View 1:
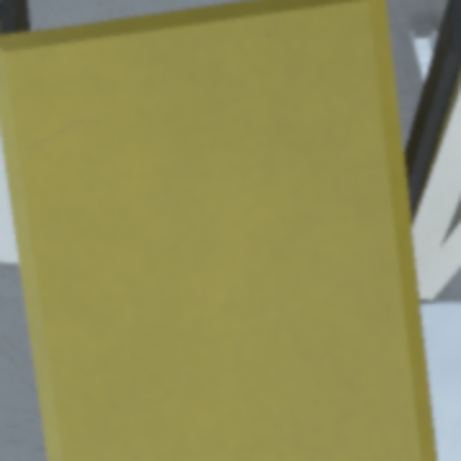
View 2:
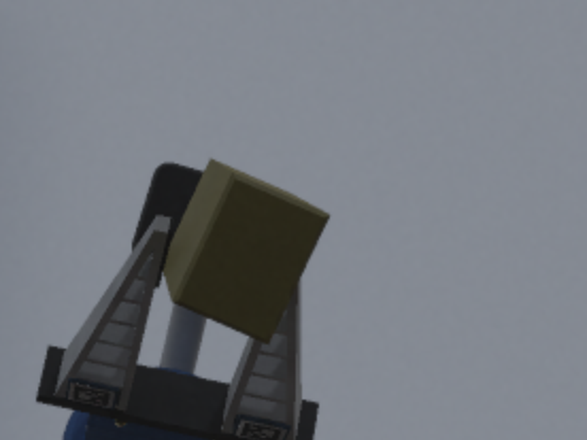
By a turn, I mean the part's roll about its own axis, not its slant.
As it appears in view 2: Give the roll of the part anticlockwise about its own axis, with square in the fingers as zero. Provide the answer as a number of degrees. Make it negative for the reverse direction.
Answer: -13
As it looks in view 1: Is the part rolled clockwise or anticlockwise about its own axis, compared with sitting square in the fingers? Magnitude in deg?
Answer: anticlockwise, 13 degrees
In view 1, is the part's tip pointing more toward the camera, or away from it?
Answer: away
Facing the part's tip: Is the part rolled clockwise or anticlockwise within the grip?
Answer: clockwise
